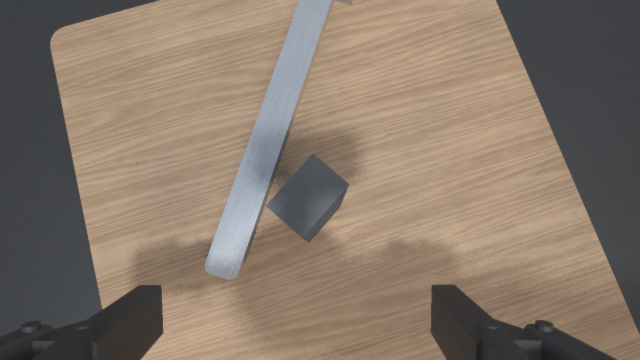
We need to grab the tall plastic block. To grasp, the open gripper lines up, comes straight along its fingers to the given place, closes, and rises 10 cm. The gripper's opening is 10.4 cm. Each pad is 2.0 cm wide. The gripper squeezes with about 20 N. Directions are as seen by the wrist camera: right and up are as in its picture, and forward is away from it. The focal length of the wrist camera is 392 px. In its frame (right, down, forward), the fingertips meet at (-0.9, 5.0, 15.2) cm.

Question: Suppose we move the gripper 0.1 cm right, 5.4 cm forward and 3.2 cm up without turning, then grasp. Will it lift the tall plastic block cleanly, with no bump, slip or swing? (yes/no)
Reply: yes

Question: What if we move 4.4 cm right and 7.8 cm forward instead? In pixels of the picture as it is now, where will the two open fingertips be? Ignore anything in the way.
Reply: (291, 265) and (468, 265)

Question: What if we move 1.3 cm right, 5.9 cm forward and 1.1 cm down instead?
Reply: (230, 294) and (423, 293)
